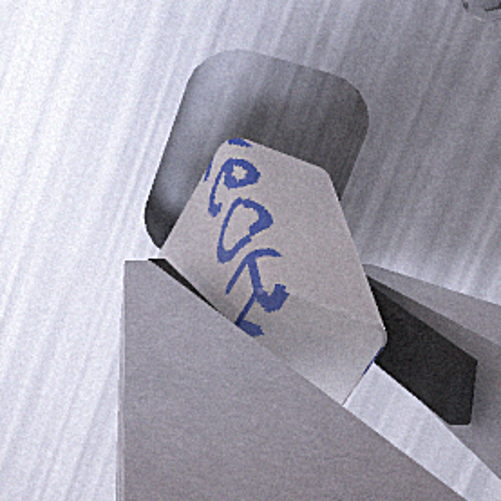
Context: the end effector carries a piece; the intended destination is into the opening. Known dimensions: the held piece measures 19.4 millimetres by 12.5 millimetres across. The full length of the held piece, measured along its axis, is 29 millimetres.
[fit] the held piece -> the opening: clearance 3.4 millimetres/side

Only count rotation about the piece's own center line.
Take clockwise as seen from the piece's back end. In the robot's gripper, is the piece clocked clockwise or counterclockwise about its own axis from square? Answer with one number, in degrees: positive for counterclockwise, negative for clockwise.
-16
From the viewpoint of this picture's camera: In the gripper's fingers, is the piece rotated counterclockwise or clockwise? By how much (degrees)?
Clockwise, 16°
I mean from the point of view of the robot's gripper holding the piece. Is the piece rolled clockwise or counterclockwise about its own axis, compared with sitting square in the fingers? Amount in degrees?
Clockwise, 16°
